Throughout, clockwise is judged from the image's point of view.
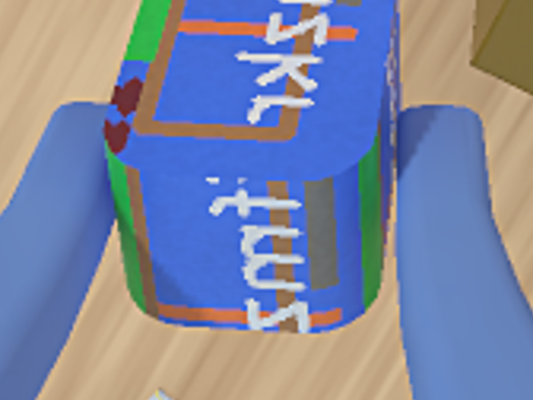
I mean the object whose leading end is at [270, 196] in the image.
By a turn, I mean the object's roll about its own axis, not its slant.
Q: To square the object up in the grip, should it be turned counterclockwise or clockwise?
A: Counterclockwise

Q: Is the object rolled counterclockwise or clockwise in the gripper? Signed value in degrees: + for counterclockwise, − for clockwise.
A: -5
